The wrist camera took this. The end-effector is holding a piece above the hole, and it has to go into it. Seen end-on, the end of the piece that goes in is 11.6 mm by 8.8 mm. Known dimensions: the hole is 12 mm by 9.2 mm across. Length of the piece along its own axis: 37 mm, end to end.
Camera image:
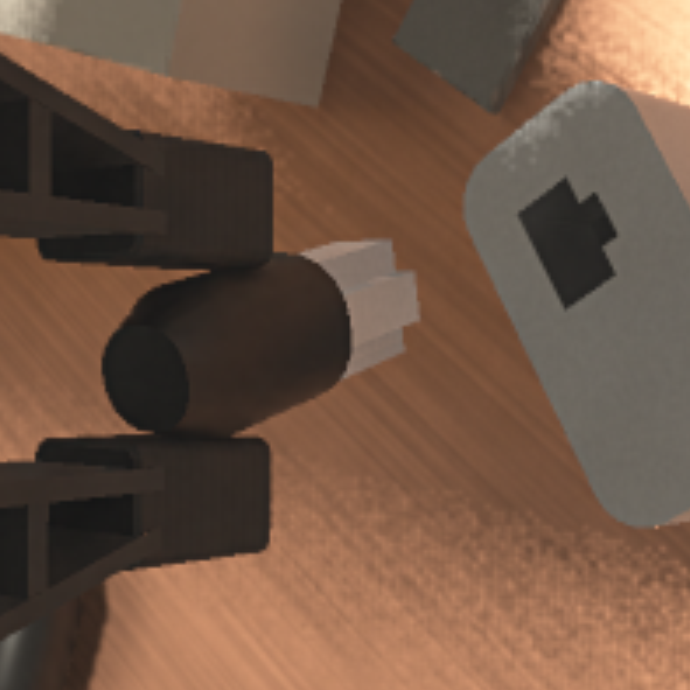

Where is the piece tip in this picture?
(371,296)

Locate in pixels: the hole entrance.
(565,243)

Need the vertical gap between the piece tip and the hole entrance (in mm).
13.7 mm

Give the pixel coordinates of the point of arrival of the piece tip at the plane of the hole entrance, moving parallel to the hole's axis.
(450,300)

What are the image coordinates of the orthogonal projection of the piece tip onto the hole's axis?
(490,234)

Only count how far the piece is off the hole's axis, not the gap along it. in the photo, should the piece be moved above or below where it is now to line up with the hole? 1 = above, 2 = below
1

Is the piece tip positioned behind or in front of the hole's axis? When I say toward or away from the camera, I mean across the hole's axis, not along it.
behind

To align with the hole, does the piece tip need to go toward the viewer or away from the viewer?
toward

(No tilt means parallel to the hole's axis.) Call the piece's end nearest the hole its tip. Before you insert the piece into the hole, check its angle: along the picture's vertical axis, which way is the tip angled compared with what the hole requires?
Up

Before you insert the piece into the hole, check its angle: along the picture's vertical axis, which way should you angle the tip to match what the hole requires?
Down

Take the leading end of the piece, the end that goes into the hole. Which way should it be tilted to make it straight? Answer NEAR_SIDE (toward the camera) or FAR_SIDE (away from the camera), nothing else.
NEAR_SIDE

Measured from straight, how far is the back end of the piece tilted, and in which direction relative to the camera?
10°, toward the camera

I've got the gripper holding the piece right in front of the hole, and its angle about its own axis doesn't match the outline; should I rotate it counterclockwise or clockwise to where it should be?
Rotate it 31° counterclockwise.

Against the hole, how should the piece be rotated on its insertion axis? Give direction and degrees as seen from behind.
Anticlockwise 31°
